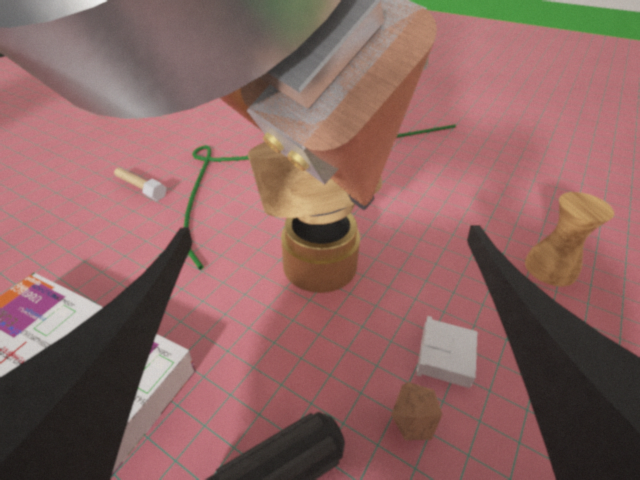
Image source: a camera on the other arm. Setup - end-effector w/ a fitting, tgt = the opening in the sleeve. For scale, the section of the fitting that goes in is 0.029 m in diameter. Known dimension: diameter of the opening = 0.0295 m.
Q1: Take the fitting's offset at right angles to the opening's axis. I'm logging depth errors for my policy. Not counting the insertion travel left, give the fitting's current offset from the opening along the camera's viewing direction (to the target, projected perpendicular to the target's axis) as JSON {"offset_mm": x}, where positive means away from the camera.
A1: {"offset_mm": -1.3}

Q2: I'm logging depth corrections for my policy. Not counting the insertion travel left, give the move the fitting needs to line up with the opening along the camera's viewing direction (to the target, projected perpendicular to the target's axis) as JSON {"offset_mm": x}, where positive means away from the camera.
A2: {"offset_mm": 1.3}

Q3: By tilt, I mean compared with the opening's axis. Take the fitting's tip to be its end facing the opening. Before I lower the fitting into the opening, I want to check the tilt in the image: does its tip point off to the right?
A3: Yes

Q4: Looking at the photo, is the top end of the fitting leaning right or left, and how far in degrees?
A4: Left, 11°

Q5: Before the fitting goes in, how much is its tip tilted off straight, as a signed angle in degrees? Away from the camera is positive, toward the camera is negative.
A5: -9°

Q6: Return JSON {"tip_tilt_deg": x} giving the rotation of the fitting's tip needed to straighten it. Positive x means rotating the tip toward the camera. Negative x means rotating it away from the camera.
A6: {"tip_tilt_deg": -9}

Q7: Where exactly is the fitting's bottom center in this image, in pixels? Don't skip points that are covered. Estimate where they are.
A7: [325, 209]

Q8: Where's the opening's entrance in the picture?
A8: [320, 224]

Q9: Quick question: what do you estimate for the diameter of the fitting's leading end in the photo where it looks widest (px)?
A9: 58 px

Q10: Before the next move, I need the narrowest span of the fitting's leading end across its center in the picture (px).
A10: 27 px

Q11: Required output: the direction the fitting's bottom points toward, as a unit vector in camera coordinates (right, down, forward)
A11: [0.18, 0.83, 0.52]

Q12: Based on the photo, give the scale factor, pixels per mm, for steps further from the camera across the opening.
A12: 1.3

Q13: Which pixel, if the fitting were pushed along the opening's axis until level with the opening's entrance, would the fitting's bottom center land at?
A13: [324, 225]
